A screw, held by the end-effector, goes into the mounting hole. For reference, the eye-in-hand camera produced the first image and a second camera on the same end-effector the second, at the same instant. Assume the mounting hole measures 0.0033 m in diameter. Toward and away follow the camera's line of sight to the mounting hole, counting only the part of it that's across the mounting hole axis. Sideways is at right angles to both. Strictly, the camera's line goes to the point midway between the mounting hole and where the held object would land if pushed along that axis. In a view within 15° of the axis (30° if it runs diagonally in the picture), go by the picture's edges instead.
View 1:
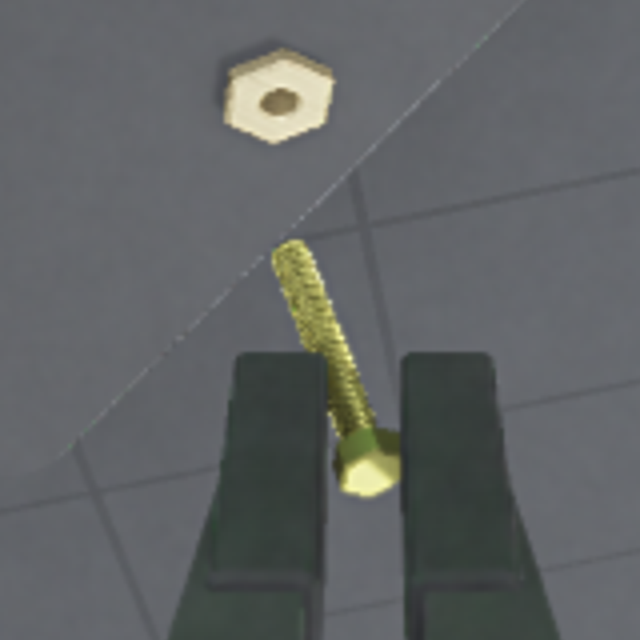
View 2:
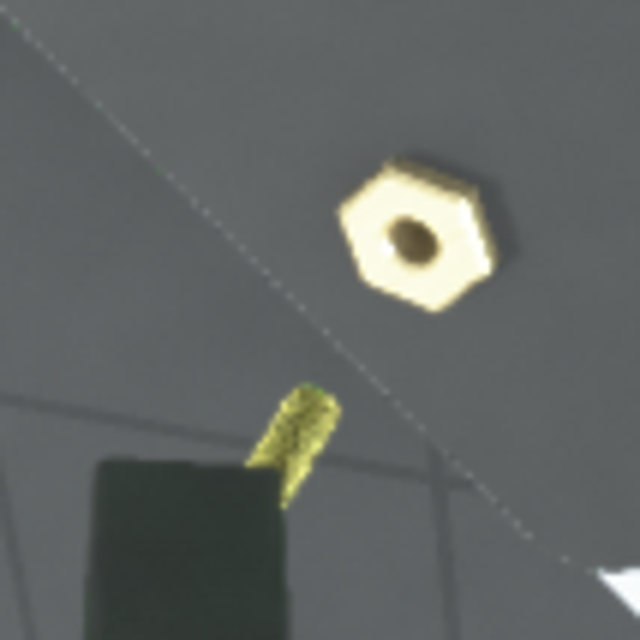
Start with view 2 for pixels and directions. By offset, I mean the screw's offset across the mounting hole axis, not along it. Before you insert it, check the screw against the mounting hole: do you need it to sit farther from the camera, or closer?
Farther

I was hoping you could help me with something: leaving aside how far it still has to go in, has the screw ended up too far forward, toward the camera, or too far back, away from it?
forward

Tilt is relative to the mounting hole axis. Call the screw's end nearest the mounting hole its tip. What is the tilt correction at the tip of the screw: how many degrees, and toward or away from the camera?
8° away from the camera

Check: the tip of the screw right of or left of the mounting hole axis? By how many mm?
Right, 1 mm

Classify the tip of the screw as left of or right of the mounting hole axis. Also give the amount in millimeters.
Right, 1 mm

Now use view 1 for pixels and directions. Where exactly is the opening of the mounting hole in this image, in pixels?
[279, 105]

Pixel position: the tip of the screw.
[289, 253]

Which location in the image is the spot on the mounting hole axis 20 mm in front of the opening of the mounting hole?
[310, 287]

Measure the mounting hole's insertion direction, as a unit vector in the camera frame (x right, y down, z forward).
[-0.15, -0.70, 0.70]

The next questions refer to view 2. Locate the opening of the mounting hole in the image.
[411, 244]

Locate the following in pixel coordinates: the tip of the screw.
[316, 404]

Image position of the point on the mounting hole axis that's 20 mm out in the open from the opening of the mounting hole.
[265, 433]

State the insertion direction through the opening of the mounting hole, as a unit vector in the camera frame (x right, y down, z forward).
[0.45, -0.56, 0.69]

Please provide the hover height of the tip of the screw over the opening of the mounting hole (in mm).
18 mm

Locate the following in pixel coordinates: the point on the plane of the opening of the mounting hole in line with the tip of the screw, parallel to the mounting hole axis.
[445, 233]

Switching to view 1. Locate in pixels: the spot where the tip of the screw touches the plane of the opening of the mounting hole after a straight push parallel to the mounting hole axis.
[262, 89]
